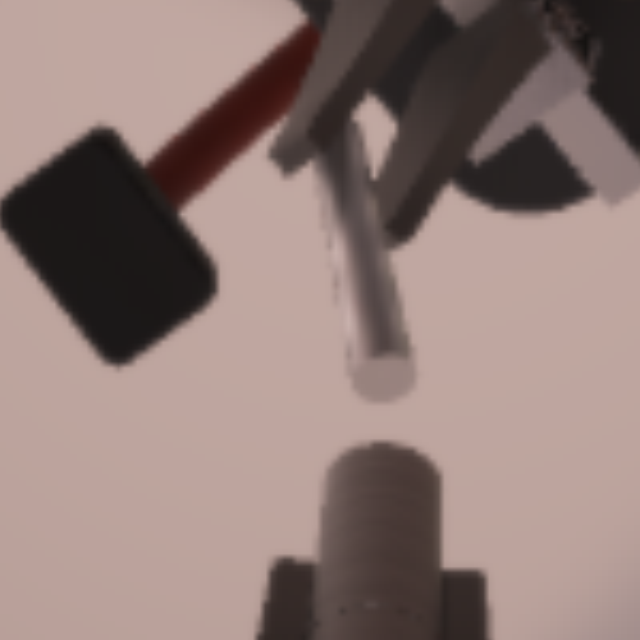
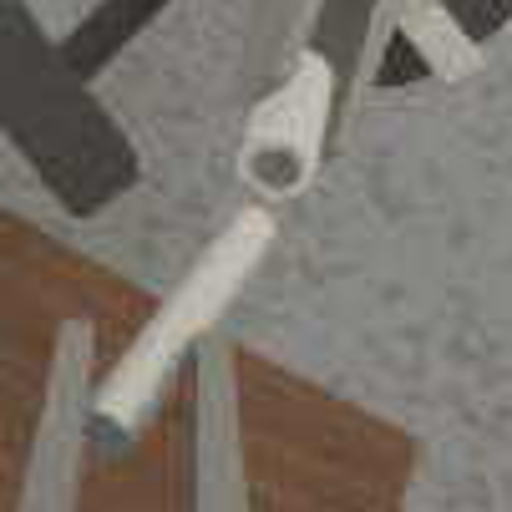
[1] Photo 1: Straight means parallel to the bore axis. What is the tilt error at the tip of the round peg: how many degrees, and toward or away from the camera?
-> 6° away from the camera
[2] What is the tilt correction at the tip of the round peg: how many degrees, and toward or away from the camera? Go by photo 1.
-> 6° toward the camera
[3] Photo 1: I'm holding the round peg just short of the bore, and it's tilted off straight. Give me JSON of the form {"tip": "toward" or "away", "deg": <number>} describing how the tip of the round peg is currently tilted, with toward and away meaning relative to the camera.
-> {"tip": "away", "deg": 6}
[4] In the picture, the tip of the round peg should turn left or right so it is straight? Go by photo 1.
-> left
